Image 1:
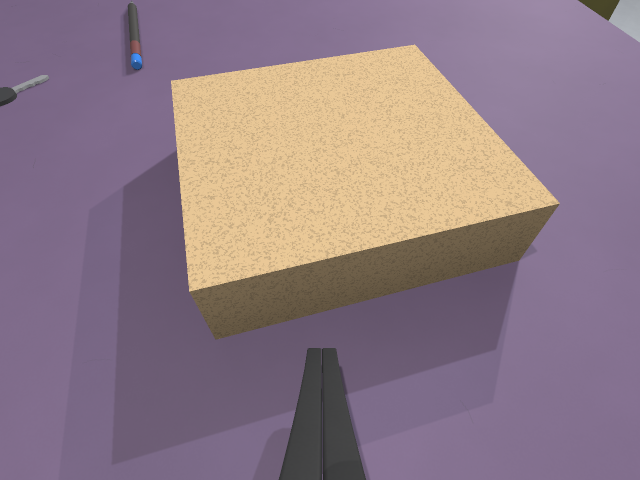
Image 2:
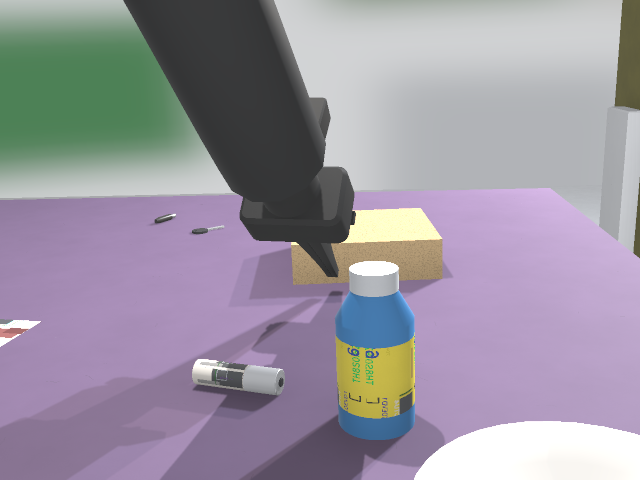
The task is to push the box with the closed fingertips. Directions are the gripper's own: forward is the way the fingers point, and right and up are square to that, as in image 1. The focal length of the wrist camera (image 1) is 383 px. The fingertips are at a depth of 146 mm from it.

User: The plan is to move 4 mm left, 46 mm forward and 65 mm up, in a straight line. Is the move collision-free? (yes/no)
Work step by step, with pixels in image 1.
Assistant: Path of the gripper's tip: (321, 356) to (311, 180)
Height above the table: 19 mm to 37 mm
After 25 mm, a finger hits the box at (308, 284).
Answer: no

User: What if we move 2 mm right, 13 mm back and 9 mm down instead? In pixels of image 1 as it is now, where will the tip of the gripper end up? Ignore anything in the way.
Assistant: (327, 398)

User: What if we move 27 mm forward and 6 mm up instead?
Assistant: (321, 314)

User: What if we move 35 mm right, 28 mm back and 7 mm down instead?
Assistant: (434, 420)

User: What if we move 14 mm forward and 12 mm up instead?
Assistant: (321, 312)
